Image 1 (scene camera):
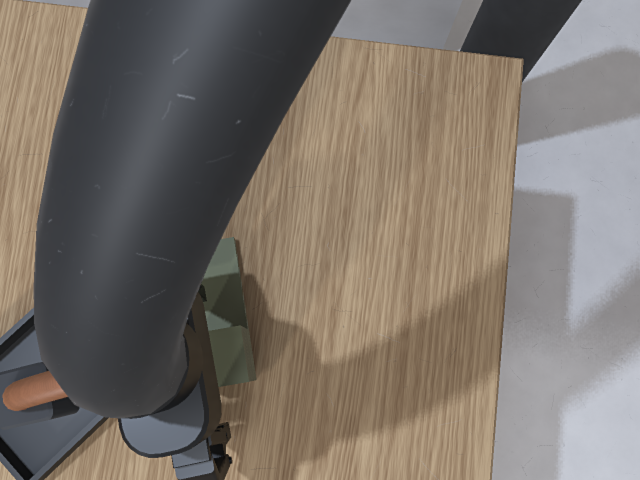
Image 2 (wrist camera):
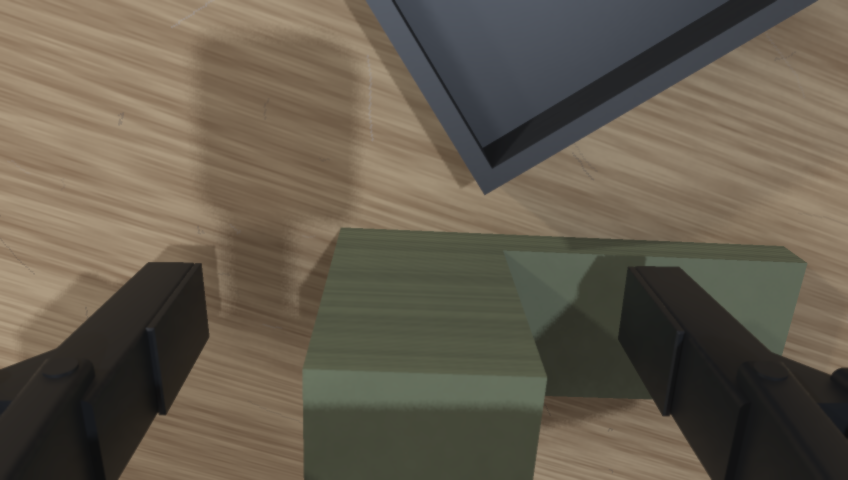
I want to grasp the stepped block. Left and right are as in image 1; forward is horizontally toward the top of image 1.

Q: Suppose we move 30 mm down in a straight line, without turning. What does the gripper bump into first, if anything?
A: The stepped block
